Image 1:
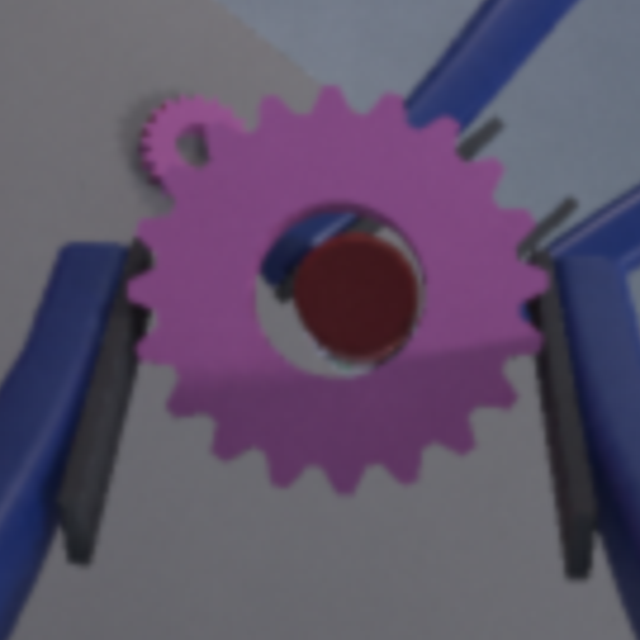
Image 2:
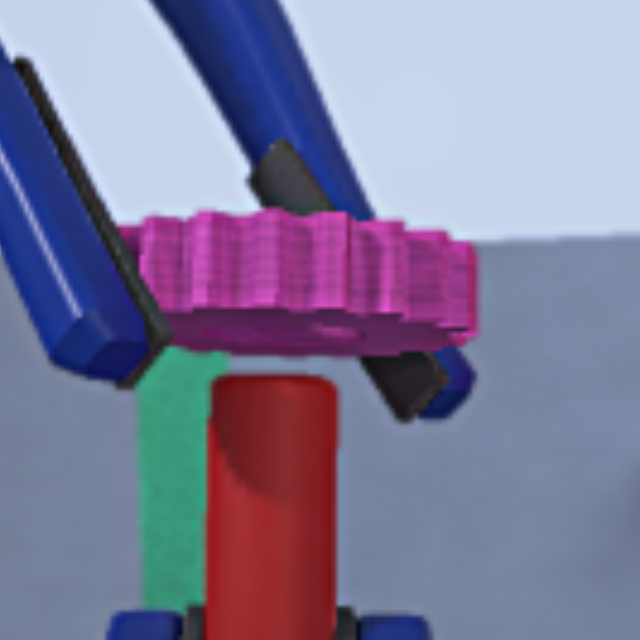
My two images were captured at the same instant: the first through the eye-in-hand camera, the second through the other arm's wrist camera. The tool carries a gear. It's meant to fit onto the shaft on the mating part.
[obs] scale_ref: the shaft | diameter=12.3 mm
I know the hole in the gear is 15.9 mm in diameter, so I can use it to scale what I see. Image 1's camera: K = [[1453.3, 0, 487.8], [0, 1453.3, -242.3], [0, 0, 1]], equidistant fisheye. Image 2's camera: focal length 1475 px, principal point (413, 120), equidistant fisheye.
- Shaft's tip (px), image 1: (356, 293)
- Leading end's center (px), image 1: (339, 294)
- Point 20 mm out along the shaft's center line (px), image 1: (353, 277)
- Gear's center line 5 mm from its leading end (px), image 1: (337, 291)
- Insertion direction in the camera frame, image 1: [-0.07, 0.42, 0.90]
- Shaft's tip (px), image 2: (274, 378)
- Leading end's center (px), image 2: (282, 335)
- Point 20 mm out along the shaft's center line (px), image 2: (279, 172)
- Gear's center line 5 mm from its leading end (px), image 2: (284, 284)
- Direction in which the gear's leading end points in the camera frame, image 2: [-0.01, 0.96, -0.28]
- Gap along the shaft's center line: 4.3 mm
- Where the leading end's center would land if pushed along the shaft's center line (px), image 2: (281, 379)
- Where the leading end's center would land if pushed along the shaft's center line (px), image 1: (340, 297)

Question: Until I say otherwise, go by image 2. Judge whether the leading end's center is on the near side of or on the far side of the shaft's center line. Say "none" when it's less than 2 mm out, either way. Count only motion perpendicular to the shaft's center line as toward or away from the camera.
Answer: none

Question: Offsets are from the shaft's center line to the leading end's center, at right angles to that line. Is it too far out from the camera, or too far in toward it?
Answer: Too far out from the camera, 1.4 mm.

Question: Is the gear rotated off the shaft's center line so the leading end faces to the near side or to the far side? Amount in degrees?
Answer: 0°

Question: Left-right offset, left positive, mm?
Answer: -0.7 mm

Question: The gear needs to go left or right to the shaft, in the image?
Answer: Left

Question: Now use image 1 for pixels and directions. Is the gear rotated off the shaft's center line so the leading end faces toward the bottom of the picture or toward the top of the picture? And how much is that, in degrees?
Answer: 0°

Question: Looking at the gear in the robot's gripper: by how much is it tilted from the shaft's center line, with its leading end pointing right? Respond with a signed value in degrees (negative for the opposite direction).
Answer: 0
